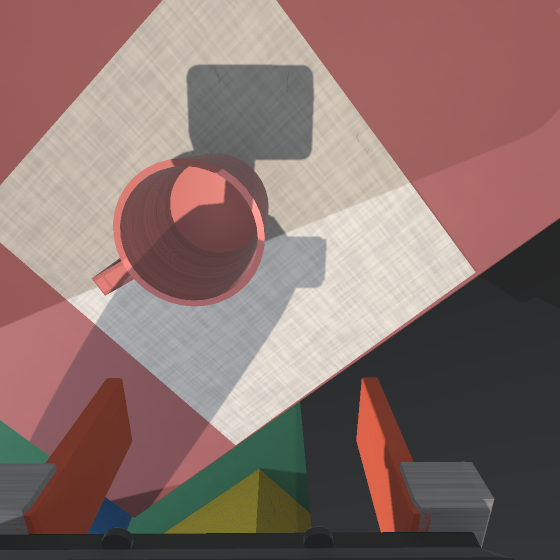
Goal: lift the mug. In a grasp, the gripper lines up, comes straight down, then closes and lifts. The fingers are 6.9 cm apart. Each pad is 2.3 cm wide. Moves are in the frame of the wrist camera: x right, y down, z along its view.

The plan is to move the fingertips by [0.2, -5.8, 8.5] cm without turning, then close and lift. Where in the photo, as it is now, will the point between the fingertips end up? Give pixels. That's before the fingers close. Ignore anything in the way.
[262, 243]

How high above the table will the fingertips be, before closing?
9.1 cm

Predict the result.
It's held firmly, and lifts cleanly.
